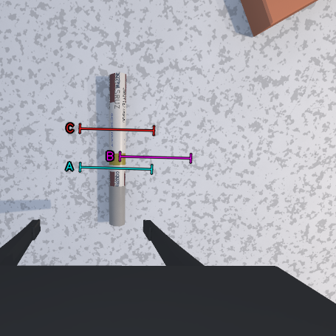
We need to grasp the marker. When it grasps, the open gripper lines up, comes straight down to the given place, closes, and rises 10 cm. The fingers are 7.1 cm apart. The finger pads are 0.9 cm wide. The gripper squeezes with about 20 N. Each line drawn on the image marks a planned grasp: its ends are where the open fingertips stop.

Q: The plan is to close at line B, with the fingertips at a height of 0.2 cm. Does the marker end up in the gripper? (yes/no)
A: no
